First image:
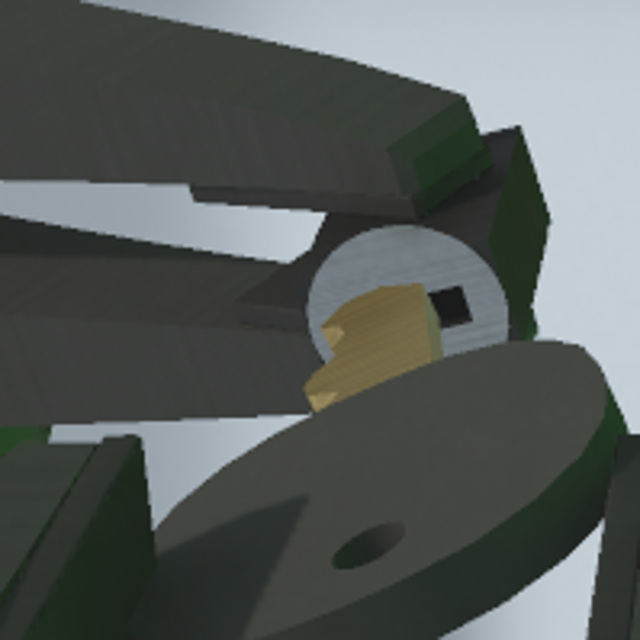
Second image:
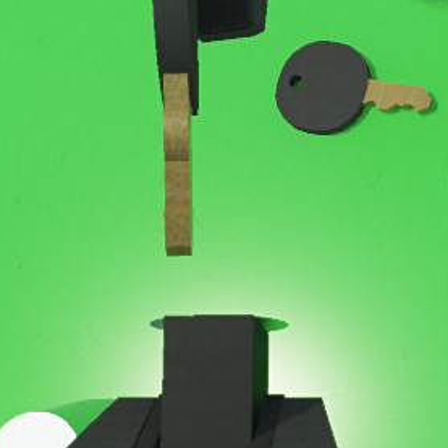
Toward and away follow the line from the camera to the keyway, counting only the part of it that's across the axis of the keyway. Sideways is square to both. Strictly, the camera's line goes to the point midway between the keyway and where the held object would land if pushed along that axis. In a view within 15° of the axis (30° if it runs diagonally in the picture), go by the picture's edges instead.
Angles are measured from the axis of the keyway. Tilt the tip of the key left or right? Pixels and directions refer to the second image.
Left

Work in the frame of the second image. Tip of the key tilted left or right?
Right

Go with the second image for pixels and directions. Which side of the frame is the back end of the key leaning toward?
Left

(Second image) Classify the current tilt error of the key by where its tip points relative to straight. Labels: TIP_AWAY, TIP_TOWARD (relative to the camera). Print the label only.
TIP_TOWARD

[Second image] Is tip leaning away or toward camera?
toward

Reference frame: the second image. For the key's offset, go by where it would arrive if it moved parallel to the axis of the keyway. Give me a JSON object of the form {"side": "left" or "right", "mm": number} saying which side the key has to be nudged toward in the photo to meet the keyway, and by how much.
{"side": "right", "mm": 4.4}

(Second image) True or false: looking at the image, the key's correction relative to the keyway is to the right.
True
